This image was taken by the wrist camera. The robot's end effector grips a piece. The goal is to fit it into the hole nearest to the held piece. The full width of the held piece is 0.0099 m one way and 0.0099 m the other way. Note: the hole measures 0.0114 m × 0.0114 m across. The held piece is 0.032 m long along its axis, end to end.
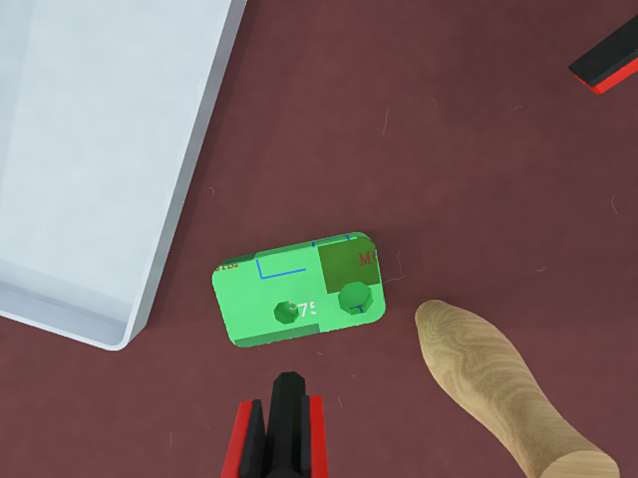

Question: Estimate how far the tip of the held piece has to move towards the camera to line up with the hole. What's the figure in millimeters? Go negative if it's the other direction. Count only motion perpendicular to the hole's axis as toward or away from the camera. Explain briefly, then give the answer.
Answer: Tip at (289, 384), hole at (286, 312)
Gap along the axis ≈ 46.2 mm
Pushed straight in, it lands at (294, 316)
Its miss has a component of 2.9 px farther from the camera
Scale that way ≈ 1.95 px/mm
Offset = 2.9 / 1.95 = 1.5 mm
=> +1.5
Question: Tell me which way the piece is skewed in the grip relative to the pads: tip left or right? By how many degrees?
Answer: 0°
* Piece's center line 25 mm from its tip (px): (285, 455)
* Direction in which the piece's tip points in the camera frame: [-0.02, -0.23, 0.97]
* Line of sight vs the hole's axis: 27°
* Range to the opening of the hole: 14.7 cm
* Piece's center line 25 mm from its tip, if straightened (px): (285, 455)
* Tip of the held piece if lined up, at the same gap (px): (278, 379)
